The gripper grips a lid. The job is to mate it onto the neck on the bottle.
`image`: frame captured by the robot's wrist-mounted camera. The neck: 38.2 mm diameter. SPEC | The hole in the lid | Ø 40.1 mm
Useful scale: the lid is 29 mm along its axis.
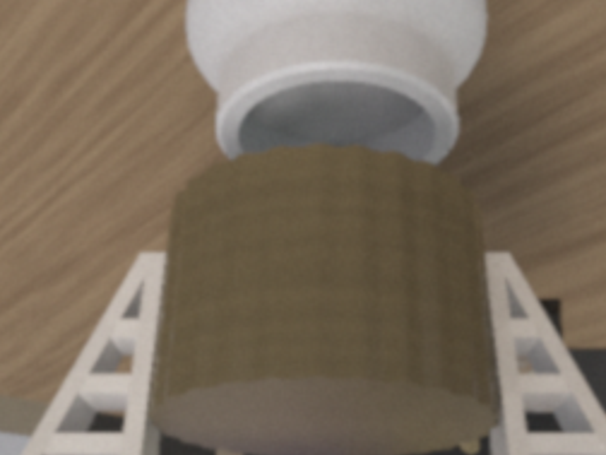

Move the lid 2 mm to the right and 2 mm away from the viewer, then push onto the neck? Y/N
Yes. It's already straight, so go ahead.
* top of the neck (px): [336, 139]
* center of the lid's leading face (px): [325, 224]
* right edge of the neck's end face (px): [452, 139]
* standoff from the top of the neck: 16 mm
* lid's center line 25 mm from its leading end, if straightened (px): [326, 394]
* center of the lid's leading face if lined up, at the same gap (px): [337, 231]
